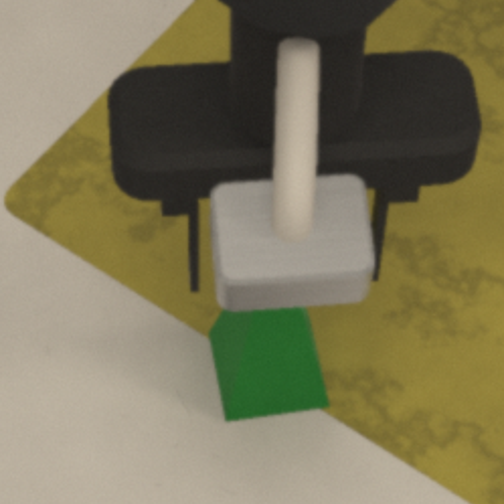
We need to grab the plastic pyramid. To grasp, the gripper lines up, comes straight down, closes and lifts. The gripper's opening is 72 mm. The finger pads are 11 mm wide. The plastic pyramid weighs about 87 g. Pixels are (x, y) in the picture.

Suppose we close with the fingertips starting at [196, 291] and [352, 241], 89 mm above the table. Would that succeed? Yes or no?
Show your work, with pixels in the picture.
Way in: clear.
The fingers overlap it by 21 mm from their tips.
Width at the pads: 13 mm
Once gripped, the pads press on it about 15° from head-on.
Weight: about 87 g
Center of mass: [270, 336], 1 mm horizontally from the middle of where it's gripped
The pads can hold that.
Answer: Yes
